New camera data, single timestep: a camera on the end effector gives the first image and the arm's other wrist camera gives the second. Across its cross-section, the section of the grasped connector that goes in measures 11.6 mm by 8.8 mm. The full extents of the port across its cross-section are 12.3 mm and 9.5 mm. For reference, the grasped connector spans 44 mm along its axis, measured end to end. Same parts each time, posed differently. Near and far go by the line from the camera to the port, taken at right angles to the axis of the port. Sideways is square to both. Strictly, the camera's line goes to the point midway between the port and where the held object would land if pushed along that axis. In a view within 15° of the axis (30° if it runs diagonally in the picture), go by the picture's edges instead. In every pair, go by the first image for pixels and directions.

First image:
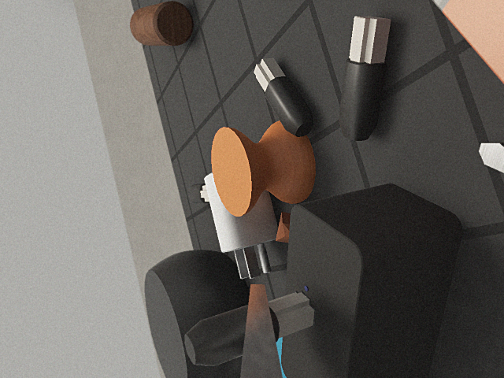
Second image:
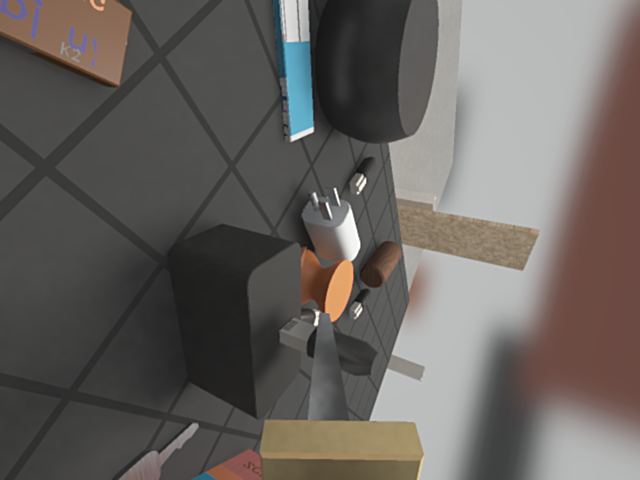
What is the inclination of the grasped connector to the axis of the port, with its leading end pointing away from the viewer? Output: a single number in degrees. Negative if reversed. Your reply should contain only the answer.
0

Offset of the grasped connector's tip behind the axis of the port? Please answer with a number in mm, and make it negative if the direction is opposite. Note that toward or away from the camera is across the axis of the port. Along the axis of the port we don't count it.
0.0
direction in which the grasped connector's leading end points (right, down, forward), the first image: [0.88, -0.18, 0.45]

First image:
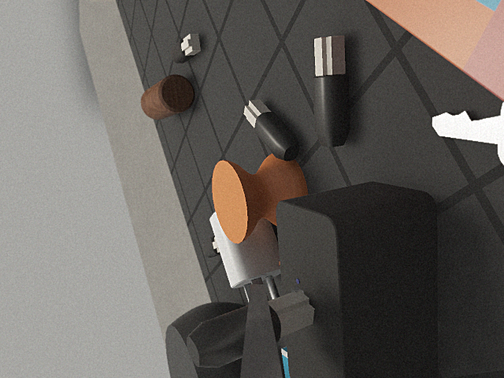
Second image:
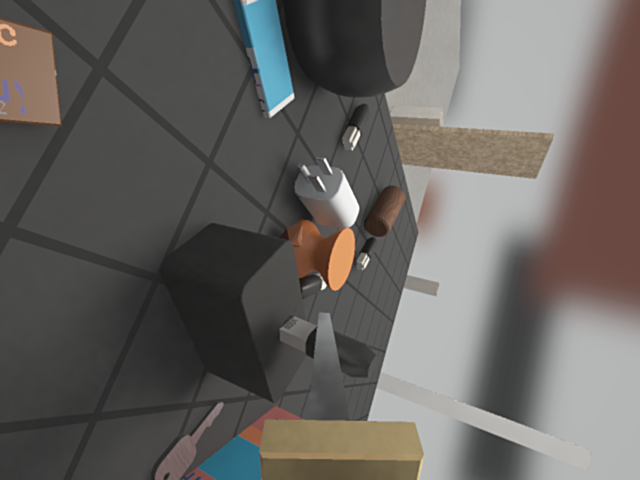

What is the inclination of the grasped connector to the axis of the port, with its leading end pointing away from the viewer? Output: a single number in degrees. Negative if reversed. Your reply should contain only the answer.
4

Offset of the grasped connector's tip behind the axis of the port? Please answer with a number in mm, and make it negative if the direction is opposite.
-3.6
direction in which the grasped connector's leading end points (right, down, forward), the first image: [0.85, -0.19, 0.50]

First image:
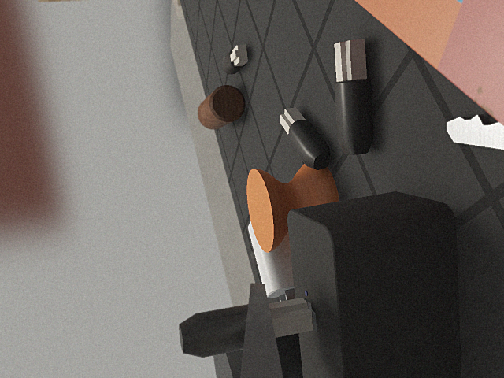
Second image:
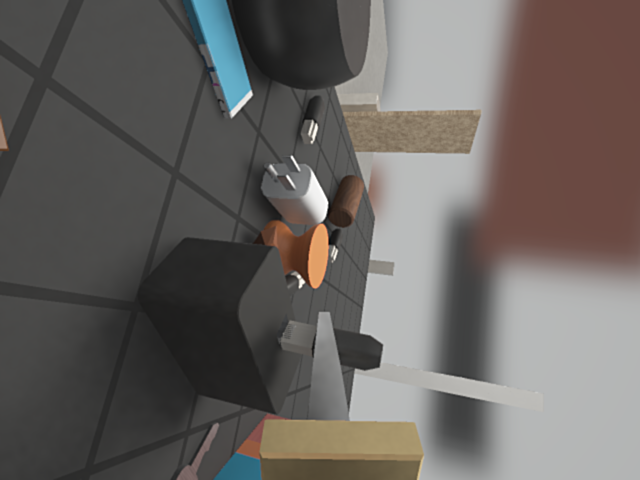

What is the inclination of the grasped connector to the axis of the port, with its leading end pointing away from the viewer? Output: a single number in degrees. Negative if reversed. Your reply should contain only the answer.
2

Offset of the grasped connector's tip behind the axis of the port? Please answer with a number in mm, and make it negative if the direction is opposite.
-2.4
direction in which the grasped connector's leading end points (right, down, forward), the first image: [0.96, -0.10, 0.28]
